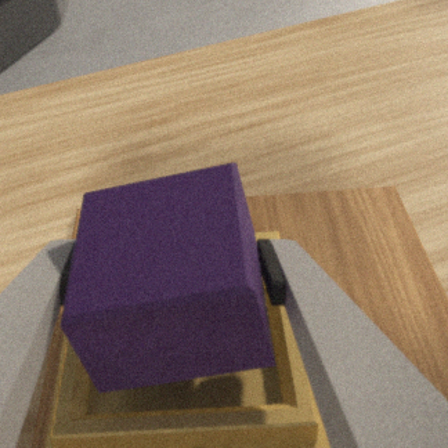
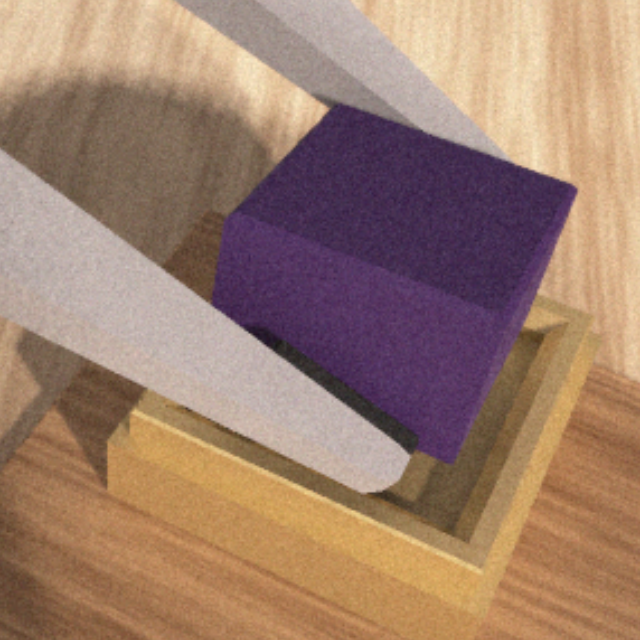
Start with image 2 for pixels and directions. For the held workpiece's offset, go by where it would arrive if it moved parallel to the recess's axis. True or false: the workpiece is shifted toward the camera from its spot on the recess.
True
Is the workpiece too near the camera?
Yes
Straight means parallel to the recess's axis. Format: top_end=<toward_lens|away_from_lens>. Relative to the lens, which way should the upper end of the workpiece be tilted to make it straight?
top_end=toward_lens
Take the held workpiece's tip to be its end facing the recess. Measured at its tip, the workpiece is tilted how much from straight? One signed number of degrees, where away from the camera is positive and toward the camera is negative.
-9°
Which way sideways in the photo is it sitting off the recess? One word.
left
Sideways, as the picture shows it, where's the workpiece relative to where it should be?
Too far left
